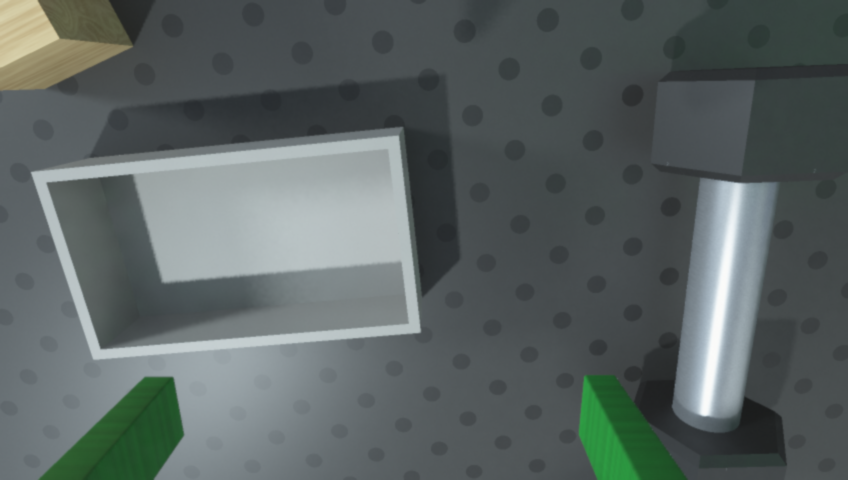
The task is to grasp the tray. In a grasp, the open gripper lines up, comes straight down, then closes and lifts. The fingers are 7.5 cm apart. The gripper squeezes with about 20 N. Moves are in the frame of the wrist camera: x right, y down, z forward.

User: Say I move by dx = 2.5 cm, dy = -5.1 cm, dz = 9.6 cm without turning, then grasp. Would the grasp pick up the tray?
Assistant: Yes.

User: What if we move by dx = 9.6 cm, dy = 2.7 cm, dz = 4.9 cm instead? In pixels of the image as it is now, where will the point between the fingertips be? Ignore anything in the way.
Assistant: (732, 446)

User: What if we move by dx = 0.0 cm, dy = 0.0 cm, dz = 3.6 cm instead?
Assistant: (391, 361)
